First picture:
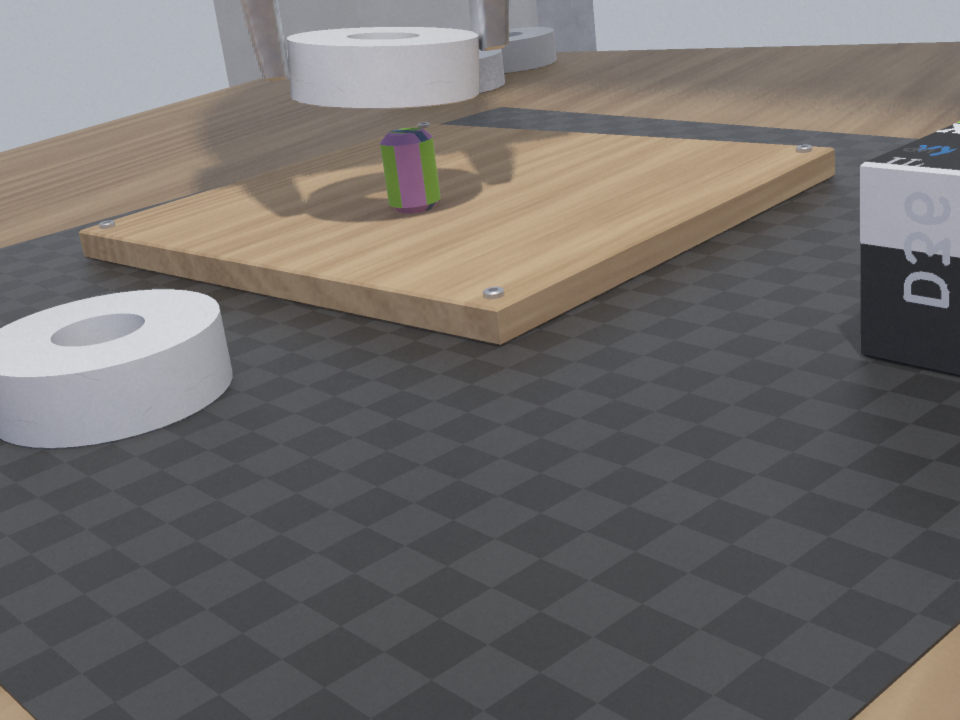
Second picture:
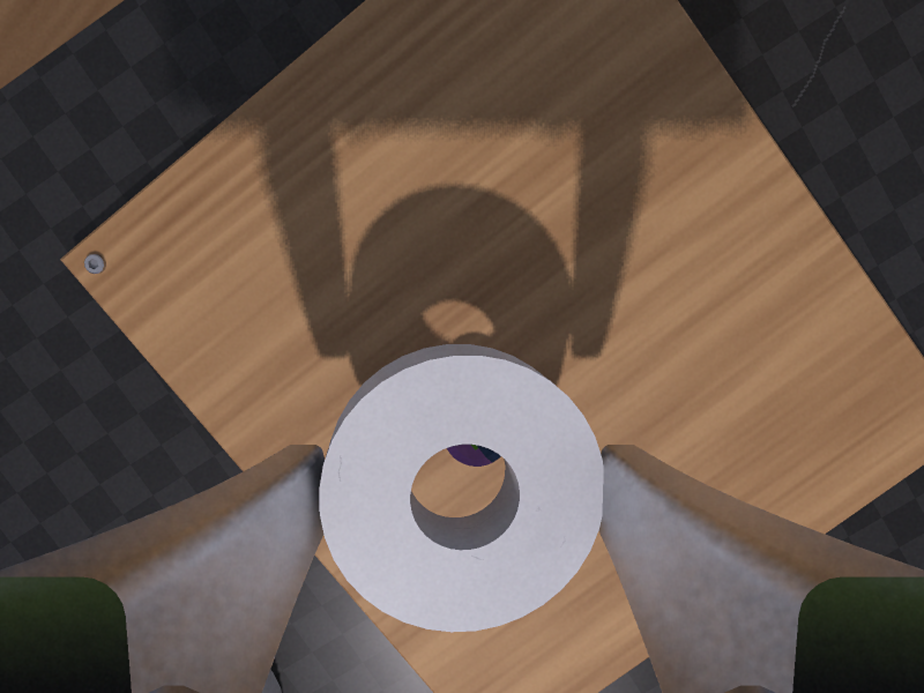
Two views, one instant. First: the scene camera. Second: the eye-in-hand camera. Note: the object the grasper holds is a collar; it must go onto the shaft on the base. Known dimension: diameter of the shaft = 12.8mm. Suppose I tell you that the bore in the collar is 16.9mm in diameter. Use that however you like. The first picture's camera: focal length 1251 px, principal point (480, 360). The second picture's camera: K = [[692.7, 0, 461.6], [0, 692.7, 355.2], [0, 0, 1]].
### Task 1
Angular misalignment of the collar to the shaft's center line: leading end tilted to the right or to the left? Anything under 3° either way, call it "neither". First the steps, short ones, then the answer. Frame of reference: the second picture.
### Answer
Leading end at (456, 470)
10 mm back along its center line: (463, 490)
If it were straight, that would be at (456, 490)
The difference has a component of 6.8 px to the right
At about 6.34 px/mm, that's 6.8 / 6.34 = 1.1 mm
Its back end leans asin(1.1 / 10) = 6° that way, so its leading end points to the left
So: Left

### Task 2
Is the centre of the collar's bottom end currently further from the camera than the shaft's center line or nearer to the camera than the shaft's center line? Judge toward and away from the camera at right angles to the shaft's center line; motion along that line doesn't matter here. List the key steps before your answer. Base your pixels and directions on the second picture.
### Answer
The second picture: leading end at (456, 470), shaft at (477, 436)
The first picture: leading end at (385, 94), shaft at (405, 131)
Let g be the gap along the axis, d the offset away from the second picture's camera, and s the offset to the right in the second picture
s ≈ -3.8 mm
In the second picture it looks 5.5 mm out along the axis: 0.27 g + 0.96 d + 0.05 s = 5.5
In the first picture it looks 9.0 mm out along the axis: 0.98 g - 0.18 d + 0.02 s = 9.0
Solving: g = 9.8 mm, d = 3.2 mm
So: Further

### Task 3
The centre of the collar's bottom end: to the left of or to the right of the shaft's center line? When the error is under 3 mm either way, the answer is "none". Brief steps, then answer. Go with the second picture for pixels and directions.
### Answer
Leading end at (456, 470), shaft at (477, 436)
Gap along the axis ≈ 9.8 mm
Pushed straight on, it lands at (457, 454)
Its miss has a component of 20.5 px to the left
Scale that way ≈ 5.38 px/mm
Offset = 20.5 / 5.38 = 3.8 mm
So: Left

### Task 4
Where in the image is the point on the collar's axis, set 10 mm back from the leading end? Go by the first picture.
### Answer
(383, 51)

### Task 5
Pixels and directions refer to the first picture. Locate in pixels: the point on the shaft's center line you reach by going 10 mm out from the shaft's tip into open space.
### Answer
(399, 89)

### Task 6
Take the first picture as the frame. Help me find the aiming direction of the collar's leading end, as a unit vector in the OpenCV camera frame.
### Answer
[0.01, 0.94, 0.34]

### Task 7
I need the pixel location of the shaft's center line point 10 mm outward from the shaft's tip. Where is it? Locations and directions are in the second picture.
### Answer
(478, 452)

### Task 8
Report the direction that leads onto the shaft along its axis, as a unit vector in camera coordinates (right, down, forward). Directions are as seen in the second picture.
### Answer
[0.00, -0.15, 0.99]

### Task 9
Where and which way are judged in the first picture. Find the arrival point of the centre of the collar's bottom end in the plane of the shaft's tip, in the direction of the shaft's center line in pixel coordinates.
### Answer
(391, 136)
